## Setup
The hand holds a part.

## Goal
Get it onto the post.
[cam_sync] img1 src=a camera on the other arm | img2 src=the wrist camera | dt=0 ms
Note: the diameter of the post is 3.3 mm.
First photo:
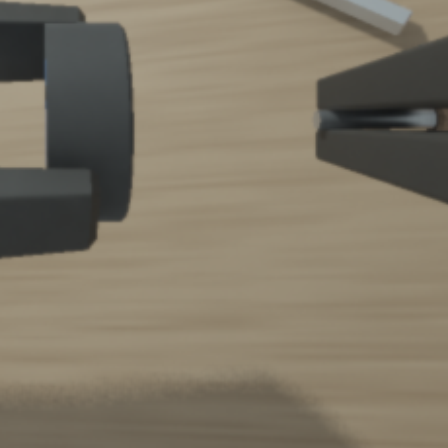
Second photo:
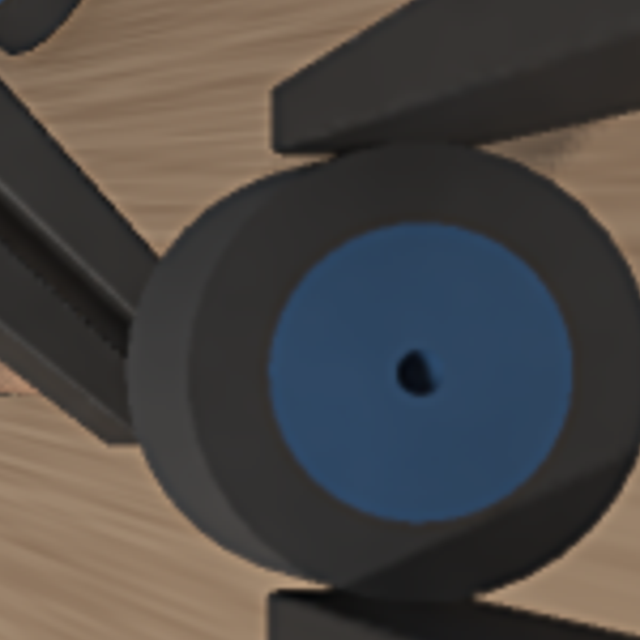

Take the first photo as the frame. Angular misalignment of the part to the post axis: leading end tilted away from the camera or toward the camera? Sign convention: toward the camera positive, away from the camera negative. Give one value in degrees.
0
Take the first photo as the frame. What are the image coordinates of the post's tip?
(316, 119)
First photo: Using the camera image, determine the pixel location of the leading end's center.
(122, 122)
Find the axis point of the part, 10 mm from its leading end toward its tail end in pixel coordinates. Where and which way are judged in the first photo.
(66, 122)
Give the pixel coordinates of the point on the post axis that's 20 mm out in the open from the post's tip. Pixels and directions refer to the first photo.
(200, 121)
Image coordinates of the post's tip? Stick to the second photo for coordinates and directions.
(174, 372)
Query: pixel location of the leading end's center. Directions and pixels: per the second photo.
(332, 372)
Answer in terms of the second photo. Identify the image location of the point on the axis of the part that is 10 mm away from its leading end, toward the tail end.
(395, 372)
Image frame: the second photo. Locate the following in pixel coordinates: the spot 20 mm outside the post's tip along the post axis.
(259, 372)
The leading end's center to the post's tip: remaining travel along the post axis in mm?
33.7 mm
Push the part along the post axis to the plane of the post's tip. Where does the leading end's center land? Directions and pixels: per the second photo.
(174, 372)
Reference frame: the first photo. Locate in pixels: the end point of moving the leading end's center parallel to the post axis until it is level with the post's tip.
(316, 119)
